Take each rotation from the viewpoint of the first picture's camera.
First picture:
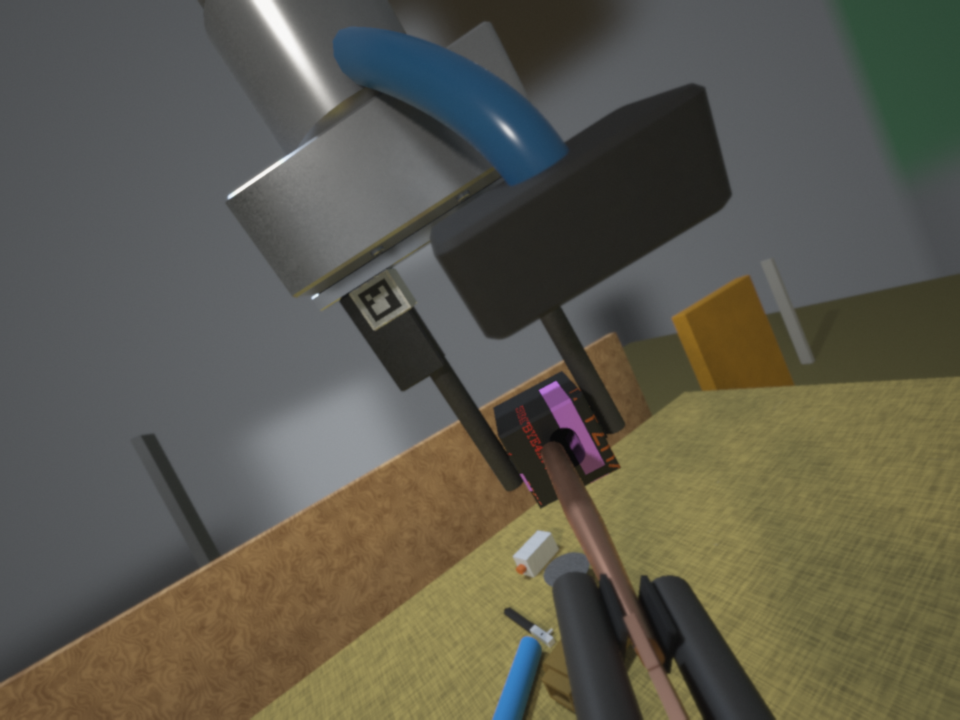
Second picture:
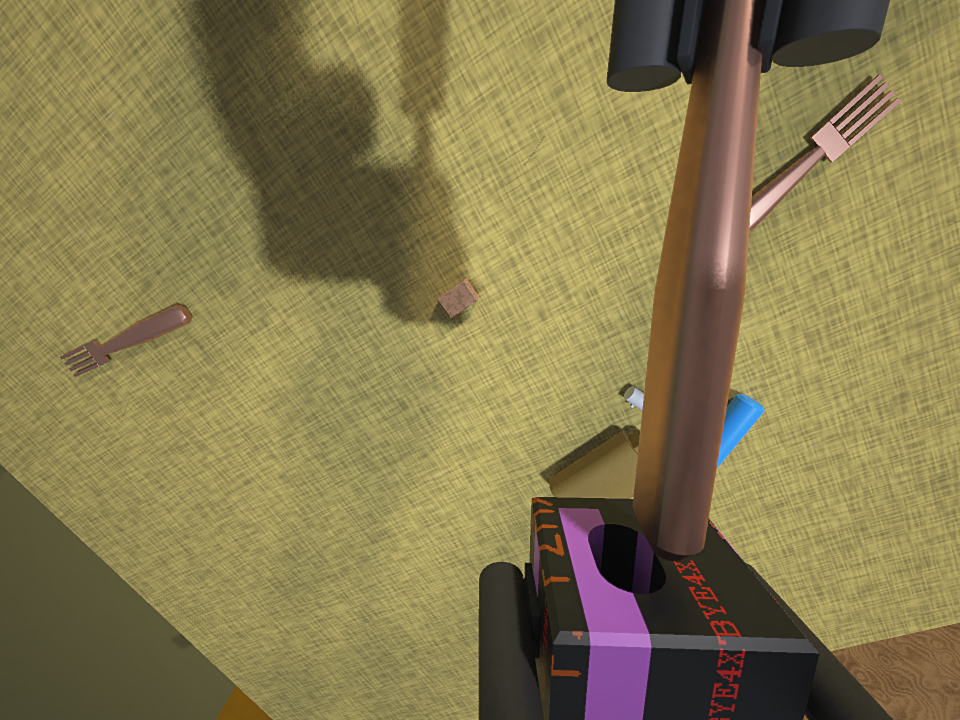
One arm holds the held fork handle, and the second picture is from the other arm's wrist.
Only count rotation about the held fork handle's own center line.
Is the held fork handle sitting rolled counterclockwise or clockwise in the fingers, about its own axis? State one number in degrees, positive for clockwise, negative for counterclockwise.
-30
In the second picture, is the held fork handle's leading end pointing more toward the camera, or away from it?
Away
